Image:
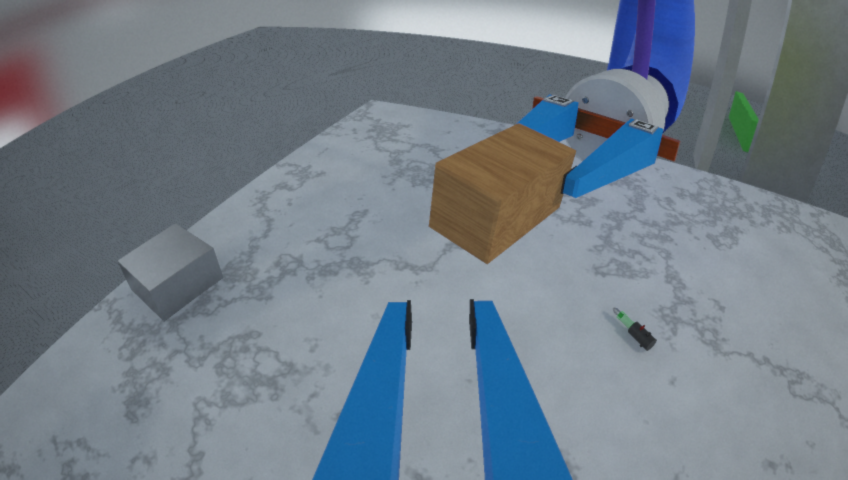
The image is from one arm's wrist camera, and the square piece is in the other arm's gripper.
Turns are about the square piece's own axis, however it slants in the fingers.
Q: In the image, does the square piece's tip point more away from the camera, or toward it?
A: toward

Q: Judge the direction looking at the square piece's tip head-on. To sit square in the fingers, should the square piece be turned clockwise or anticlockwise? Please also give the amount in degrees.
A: anticlockwise, 7 deg

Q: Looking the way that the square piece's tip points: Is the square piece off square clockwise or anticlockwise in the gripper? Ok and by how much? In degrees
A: anticlockwise, 7 deg
